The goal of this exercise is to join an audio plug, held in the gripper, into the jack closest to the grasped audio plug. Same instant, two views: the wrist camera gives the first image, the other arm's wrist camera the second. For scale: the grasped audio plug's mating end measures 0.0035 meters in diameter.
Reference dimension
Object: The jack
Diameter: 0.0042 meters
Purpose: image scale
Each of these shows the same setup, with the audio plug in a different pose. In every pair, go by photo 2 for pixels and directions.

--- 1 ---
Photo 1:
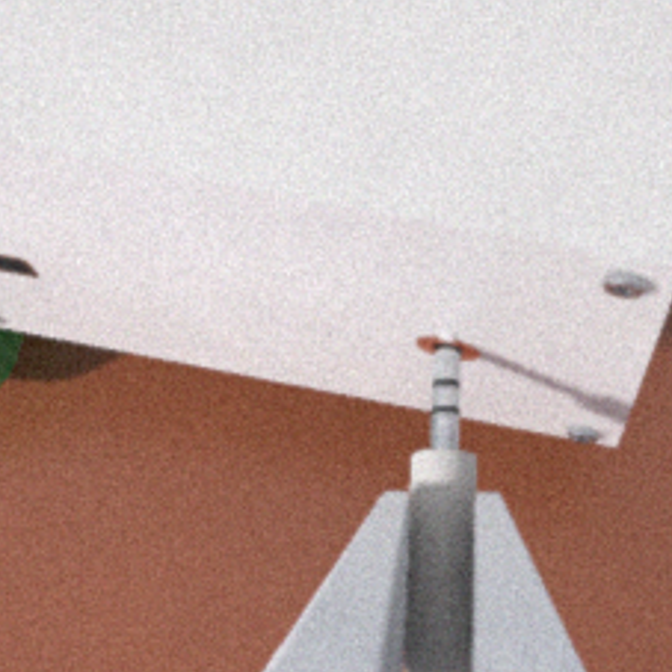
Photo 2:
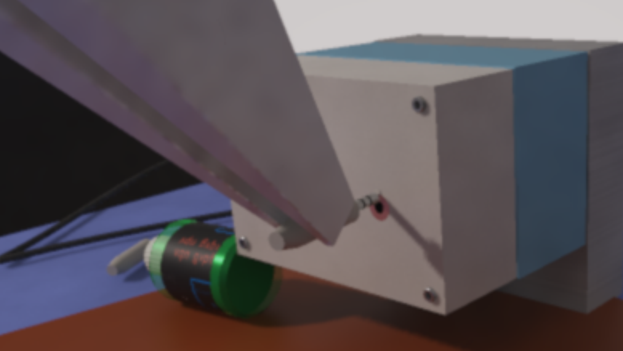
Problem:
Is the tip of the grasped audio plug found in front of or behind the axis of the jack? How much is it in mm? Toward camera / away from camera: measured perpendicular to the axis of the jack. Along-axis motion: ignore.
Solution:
1.5 mm in front
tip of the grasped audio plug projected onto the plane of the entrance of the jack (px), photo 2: (378, 196)

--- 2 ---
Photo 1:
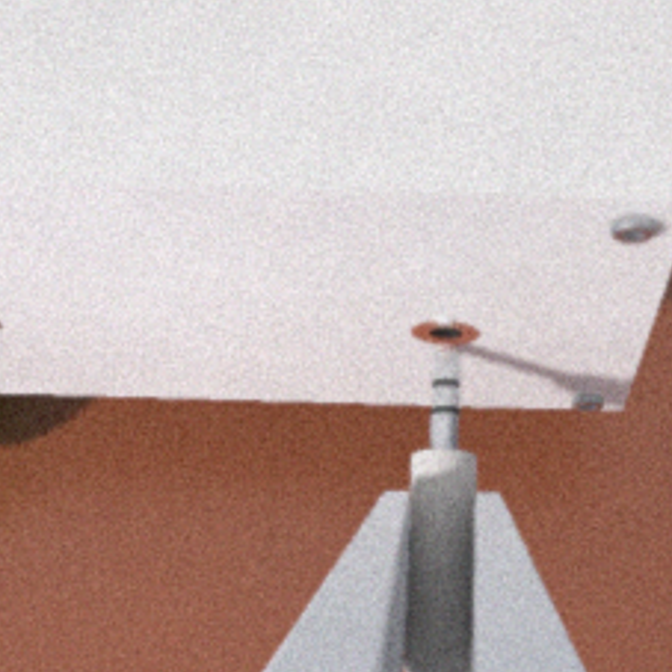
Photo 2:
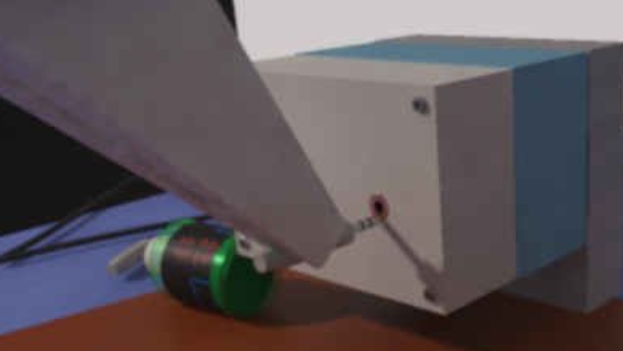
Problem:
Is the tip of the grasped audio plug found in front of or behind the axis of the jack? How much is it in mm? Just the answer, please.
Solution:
1.3 mm behind
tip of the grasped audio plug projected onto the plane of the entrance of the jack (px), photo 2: (380, 218)

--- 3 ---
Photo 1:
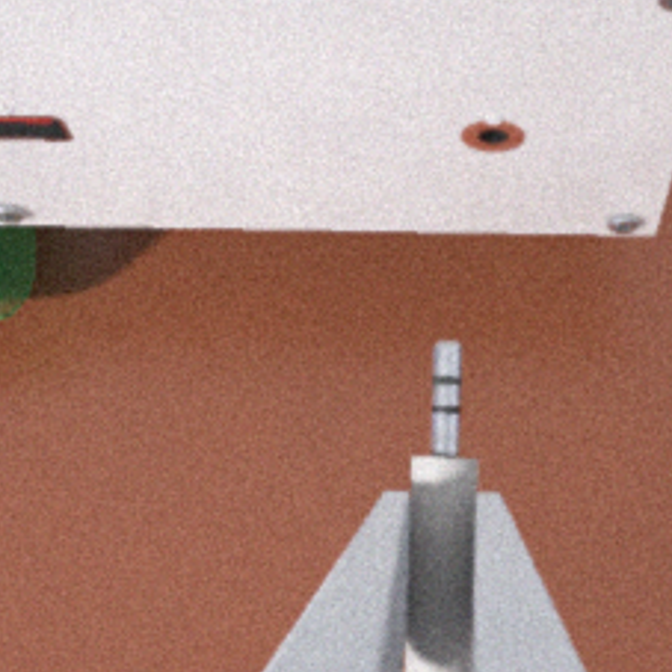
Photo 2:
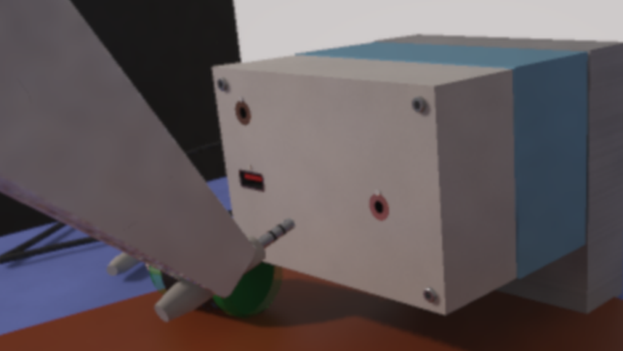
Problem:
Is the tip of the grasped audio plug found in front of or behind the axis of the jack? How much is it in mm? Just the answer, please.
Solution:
3.9 mm behind
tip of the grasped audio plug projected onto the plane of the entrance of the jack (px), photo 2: (366, 197)

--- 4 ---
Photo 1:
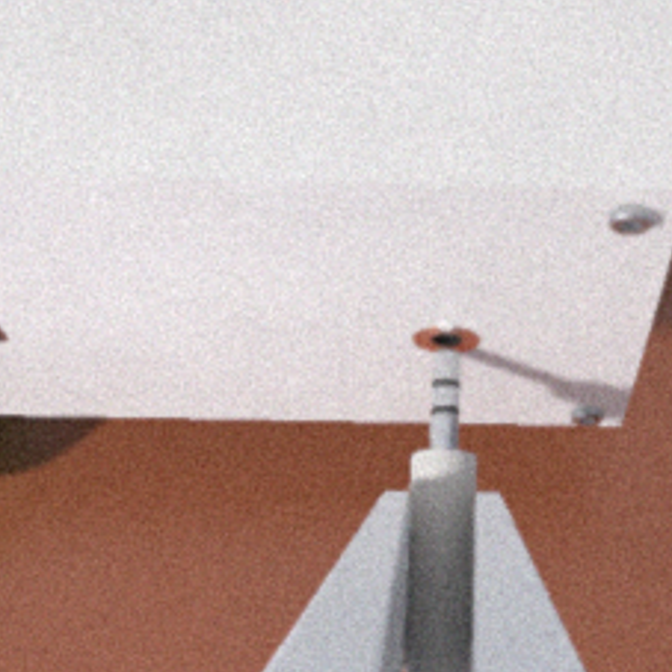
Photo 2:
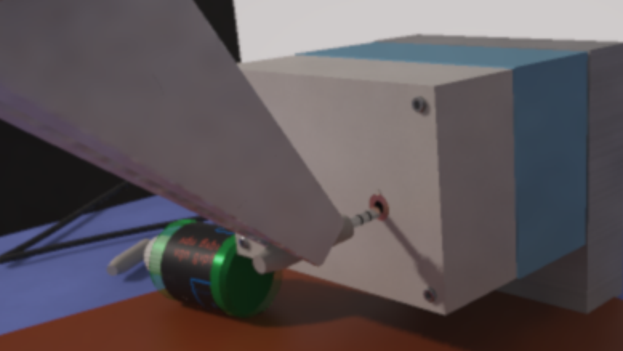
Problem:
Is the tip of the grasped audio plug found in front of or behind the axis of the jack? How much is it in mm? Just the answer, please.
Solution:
0.4 mm behind
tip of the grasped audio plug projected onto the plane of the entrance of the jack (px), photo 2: (379, 211)

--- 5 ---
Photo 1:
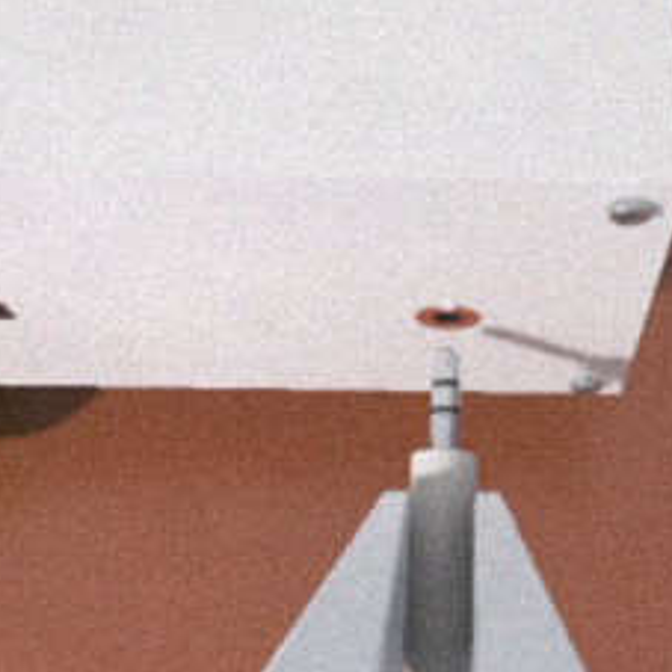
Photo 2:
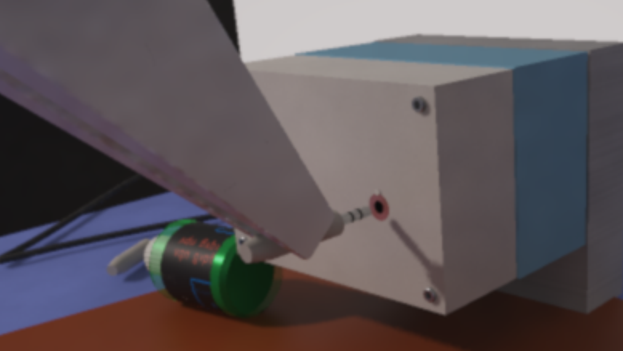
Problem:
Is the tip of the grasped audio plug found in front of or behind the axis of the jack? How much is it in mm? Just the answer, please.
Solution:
0.0 mm
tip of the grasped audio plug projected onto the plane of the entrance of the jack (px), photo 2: (379, 207)
